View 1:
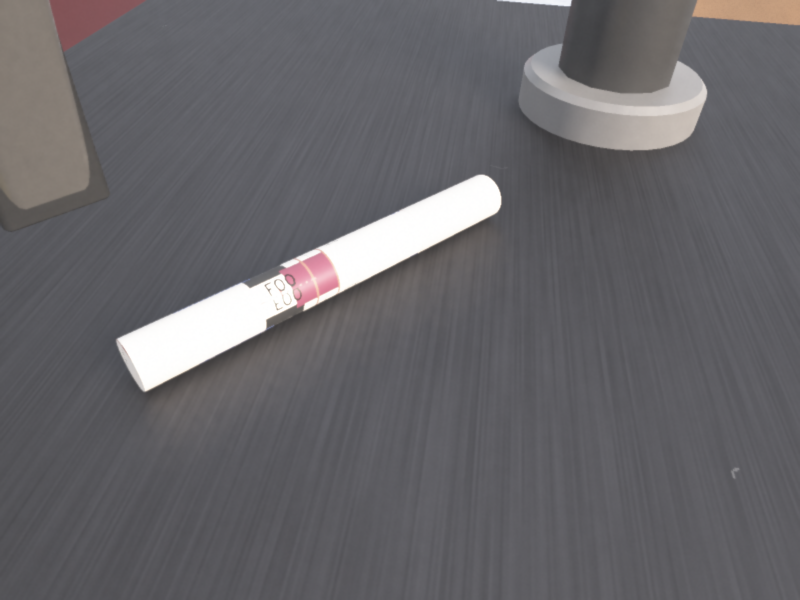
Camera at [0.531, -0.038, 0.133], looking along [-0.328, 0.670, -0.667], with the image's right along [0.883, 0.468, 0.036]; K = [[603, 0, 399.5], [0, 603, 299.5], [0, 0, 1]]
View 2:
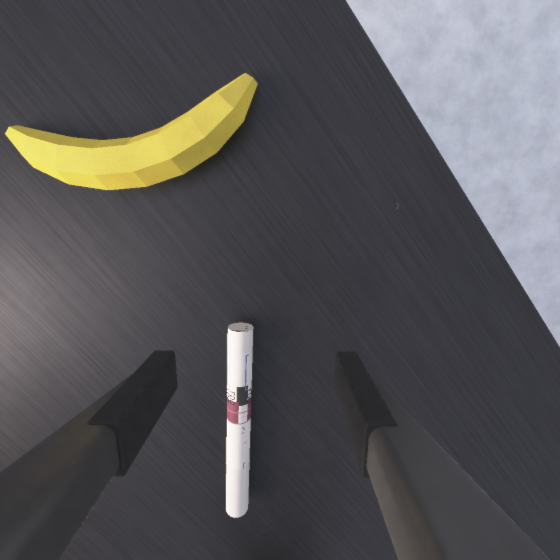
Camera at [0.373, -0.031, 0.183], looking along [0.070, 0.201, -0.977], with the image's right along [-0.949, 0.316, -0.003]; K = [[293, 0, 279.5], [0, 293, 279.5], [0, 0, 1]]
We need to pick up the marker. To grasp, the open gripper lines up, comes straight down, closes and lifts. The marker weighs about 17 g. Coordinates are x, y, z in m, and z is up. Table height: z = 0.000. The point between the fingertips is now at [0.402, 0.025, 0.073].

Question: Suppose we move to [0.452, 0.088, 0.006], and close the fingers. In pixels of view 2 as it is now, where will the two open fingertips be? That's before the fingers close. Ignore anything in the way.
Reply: [179, 419] and [273, 420]

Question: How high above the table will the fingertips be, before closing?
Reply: 0.006 m

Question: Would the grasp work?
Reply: Yes

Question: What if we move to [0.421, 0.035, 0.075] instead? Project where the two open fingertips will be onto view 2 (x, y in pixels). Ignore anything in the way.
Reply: [142, 405] and [298, 406]

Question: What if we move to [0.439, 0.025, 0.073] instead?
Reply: [97, 394] and [252, 395]

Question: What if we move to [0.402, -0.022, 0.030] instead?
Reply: [171, 250] and [295, 251]

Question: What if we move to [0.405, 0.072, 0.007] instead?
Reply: [234, 382] and [332, 382]
